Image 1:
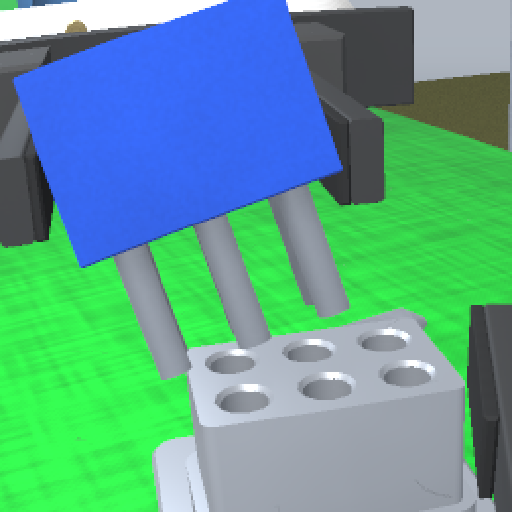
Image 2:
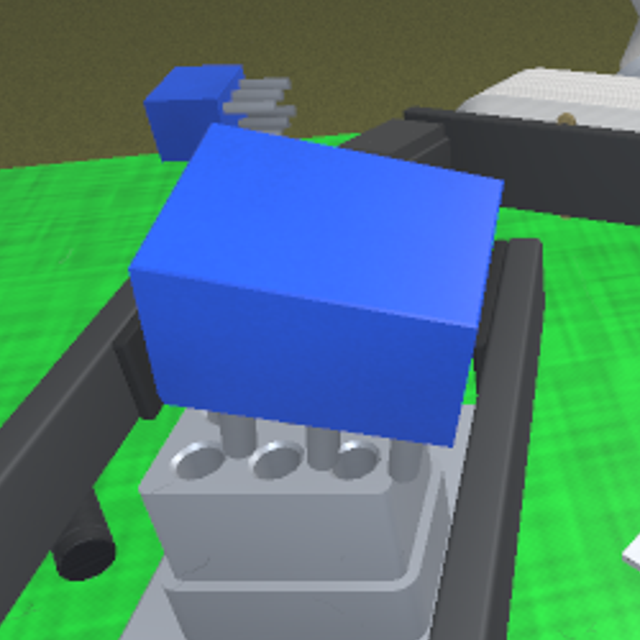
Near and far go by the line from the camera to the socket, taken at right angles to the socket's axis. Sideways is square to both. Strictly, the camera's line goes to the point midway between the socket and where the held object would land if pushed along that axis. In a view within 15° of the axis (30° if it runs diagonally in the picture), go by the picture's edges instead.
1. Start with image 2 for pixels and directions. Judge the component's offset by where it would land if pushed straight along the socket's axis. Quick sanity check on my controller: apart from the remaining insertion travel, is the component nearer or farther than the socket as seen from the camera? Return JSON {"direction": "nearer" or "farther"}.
{"direction": "nearer"}
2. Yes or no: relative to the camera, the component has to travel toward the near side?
No
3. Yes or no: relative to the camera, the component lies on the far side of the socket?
No
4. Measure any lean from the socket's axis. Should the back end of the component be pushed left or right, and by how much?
Left, 6°
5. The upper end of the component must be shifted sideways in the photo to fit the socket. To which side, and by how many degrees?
Left, 6°
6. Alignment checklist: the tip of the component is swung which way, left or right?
left
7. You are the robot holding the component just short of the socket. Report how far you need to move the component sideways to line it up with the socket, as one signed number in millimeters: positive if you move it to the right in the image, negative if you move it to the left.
-6.8 mm
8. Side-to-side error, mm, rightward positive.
6.8 mm
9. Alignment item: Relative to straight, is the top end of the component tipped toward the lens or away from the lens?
The top end is tipped 19° toward the lens.
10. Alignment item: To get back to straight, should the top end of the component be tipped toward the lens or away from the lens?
The top end should be tipped 19° away from the lens.
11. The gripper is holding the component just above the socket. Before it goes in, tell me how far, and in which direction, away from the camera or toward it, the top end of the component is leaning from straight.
19 degrees, toward the camera
